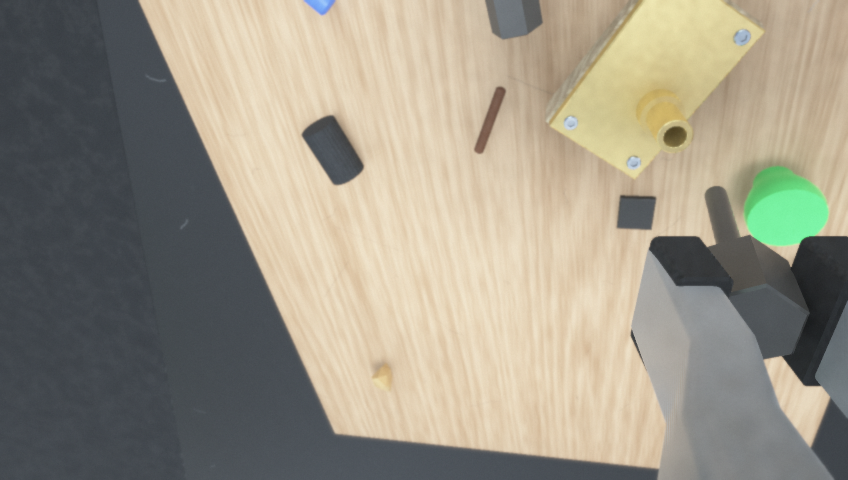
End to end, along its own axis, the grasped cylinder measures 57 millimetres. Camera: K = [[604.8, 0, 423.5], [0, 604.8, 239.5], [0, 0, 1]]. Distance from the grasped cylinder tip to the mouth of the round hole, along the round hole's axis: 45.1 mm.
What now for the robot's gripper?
Swing the grasped cylinder's back end 9° right, pivoting on its leading end. Shift the grasped cylinder 1.5 mm down in the image. Then push it straight in.
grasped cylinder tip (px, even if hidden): (715,194)
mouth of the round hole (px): (675,137)
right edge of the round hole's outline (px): (686,137)
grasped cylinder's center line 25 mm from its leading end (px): (728,241)
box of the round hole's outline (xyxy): [663, 126, 687, 147]
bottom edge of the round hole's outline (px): (672,147)
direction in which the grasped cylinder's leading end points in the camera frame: [0.28, -0.49, 0.83]
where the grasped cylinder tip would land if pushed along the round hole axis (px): (675,132)
